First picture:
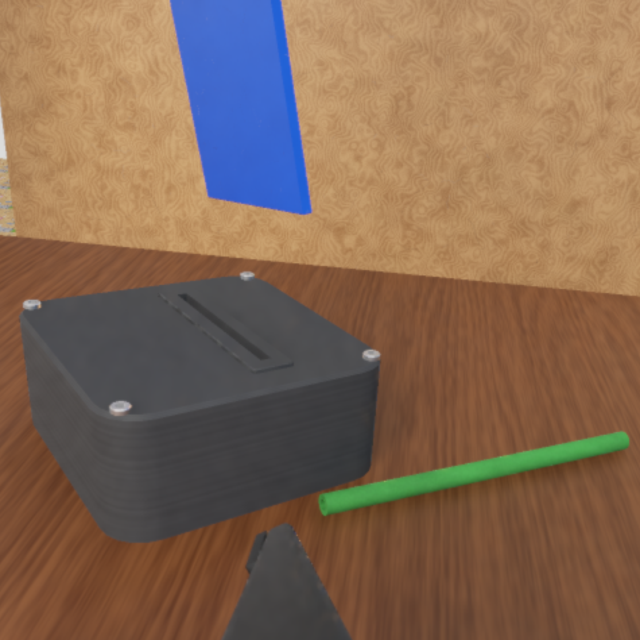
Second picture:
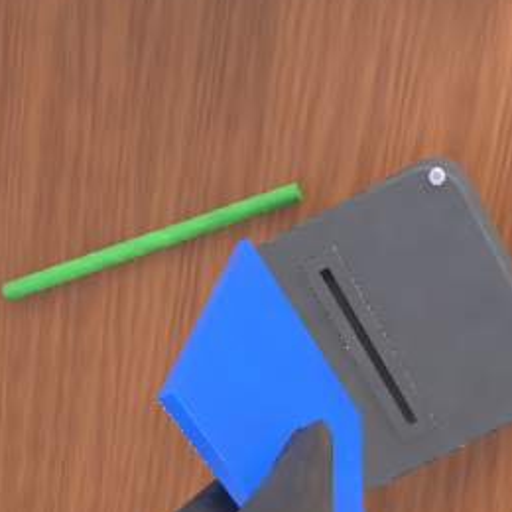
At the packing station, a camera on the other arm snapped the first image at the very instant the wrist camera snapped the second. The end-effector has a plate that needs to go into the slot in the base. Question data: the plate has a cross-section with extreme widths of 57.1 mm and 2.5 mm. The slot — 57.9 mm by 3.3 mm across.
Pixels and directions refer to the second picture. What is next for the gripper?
Tilt the plate's back end 11 degrees to the left and 5 degrees toward the top of the picture, pivoting on its leading end. Shift the plate 9.6 mm to the right and 18.6 mm toward the bottom of the picture. Then guide it straight in.
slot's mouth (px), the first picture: (220, 323)
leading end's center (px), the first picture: (254, 204)
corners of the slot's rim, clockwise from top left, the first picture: (177, 294), (186, 293), (271, 358), (260, 360)
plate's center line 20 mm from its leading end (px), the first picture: (240, 124)
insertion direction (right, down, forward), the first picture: [-0.07, 0.89, 0.45]
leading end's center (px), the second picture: (302, 332)
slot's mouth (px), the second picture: (369, 348)
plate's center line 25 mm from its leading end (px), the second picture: (296, 374)
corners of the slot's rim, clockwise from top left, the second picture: (319, 272), (328, 267), (417, 421), (408, 425)
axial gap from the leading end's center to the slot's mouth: 41.1 mm
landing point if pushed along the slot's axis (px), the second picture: (336, 292)
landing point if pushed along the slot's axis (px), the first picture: (253, 348)

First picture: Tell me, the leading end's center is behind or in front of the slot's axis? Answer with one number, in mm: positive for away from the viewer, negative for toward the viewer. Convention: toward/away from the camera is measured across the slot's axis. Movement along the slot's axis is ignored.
-18.6

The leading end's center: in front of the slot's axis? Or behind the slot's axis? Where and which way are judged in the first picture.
in front

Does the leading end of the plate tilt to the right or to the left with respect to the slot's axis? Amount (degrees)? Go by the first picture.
right, 11 degrees

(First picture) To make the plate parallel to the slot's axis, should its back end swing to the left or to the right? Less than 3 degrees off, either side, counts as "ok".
right
